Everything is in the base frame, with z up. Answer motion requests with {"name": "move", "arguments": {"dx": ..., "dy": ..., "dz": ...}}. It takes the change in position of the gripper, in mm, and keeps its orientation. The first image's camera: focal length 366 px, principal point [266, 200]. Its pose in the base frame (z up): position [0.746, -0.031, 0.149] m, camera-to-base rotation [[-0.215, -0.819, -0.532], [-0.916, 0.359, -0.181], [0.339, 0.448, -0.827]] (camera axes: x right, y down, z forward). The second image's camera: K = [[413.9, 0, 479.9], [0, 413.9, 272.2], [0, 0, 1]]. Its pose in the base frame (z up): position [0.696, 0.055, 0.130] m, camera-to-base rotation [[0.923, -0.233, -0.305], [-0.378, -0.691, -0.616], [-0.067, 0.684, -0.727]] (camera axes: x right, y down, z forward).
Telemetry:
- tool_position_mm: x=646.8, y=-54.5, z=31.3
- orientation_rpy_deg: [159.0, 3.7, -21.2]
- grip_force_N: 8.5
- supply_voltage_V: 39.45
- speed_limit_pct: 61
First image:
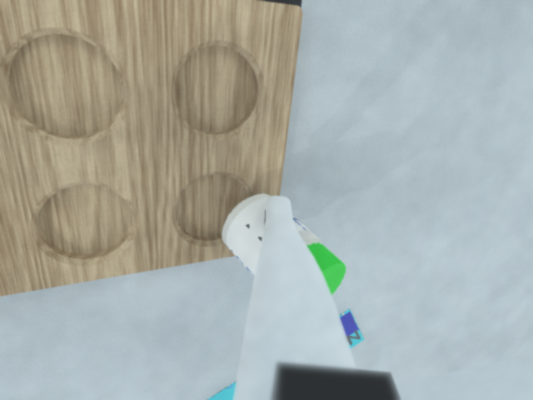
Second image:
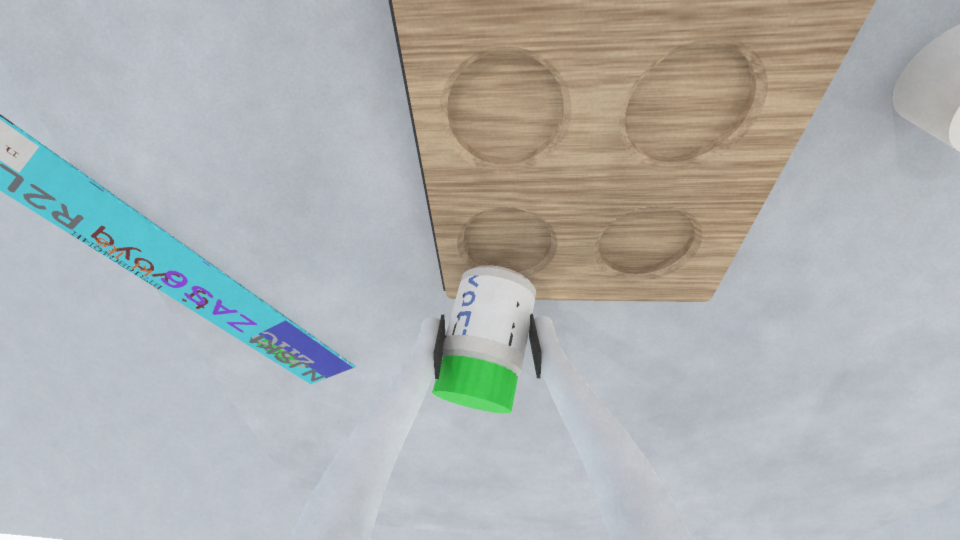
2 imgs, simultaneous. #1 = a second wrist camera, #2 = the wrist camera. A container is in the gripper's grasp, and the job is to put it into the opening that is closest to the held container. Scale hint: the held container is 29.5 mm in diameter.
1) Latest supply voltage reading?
39.45 V

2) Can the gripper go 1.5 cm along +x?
{"name": "move", "arguments": {"dx": 15.0, "dy": 0.0, "dz": 0.0}}
